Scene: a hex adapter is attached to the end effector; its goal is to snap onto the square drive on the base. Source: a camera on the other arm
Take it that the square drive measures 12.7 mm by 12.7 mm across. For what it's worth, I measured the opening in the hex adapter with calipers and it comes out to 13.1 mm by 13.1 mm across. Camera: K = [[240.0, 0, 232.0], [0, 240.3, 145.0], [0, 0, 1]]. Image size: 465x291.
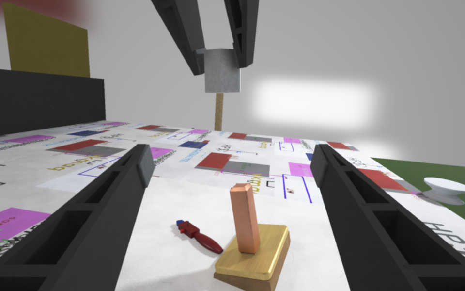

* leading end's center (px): (223, 92)
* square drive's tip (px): (240, 185)
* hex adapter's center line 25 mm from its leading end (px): (222, 52)
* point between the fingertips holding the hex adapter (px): (223, 69)
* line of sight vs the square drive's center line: 73°
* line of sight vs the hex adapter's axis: 89°
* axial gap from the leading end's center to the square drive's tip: 63.5 mm
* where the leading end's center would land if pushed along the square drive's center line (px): (237, 185)
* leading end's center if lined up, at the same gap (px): (226, 92)
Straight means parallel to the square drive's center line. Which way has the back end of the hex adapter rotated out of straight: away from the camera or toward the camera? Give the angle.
Toward the camera, 7°
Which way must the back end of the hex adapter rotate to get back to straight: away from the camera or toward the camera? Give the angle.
Away from the camera, 7°
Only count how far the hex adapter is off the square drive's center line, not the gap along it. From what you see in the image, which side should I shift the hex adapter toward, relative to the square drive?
The right
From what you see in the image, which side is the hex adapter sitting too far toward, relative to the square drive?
The left
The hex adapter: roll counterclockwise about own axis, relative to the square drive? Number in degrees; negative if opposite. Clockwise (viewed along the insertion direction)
+19
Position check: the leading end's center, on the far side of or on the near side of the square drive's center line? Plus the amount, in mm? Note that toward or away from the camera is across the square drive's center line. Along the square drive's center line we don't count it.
Can't tell exactly from this view: probably between 3.0 mm to the near side and 7.0 mm to the far side. A closer look or another angle would help.
